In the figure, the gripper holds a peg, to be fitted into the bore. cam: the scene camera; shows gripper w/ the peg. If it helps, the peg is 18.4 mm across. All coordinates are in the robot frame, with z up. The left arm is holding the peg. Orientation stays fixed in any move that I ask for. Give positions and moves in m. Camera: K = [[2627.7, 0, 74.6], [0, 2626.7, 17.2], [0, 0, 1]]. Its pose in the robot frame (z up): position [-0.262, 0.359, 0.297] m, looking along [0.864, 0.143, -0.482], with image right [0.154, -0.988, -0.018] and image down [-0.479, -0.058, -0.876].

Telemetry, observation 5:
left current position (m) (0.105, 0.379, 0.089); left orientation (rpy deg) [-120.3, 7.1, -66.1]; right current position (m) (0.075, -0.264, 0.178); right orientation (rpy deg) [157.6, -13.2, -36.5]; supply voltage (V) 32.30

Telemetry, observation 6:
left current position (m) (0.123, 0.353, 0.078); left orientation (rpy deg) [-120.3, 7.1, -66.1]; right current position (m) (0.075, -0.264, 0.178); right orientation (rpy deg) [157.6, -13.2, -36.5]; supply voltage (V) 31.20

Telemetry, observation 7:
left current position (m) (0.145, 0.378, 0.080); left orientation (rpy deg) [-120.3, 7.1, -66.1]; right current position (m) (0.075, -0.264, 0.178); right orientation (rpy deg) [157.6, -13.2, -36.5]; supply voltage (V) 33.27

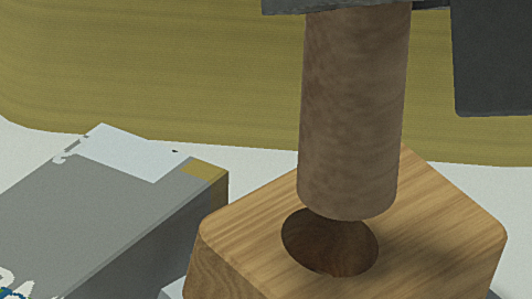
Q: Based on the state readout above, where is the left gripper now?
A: (0.145, 0.378, 0.080)
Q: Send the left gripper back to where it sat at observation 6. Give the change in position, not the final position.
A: (-0.022, -0.025, -0.002)
